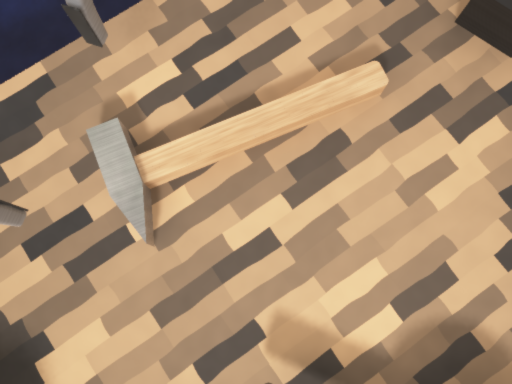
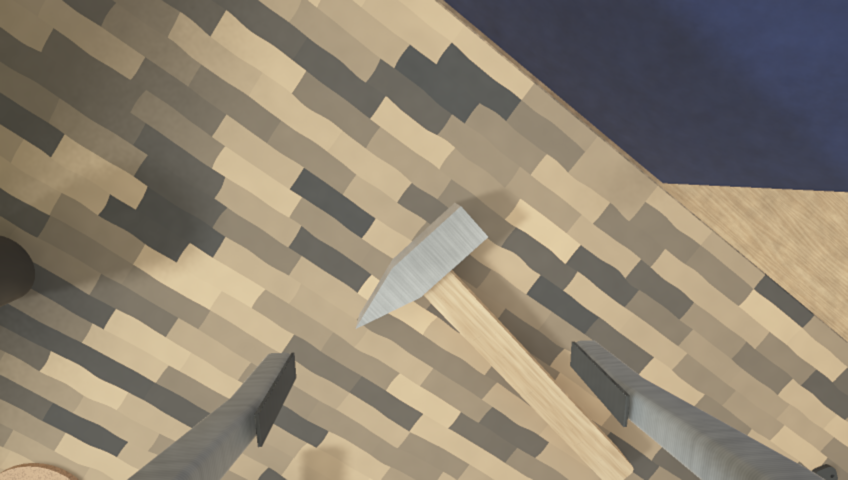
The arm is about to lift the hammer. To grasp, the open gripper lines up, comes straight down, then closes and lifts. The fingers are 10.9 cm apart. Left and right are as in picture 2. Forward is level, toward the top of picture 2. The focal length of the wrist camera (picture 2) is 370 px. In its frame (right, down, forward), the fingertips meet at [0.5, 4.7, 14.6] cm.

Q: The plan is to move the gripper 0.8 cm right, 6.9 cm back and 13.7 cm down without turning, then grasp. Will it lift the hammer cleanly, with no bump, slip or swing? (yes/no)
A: no

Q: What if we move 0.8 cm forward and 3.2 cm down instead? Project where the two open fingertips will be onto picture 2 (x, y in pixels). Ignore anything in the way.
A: [313, 313] and [541, 305]

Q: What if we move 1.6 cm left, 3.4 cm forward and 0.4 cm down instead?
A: [250, 277] and [532, 269]

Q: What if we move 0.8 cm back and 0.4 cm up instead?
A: [294, 390] and [573, 377]

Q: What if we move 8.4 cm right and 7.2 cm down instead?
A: [473, 297] and [650, 292]
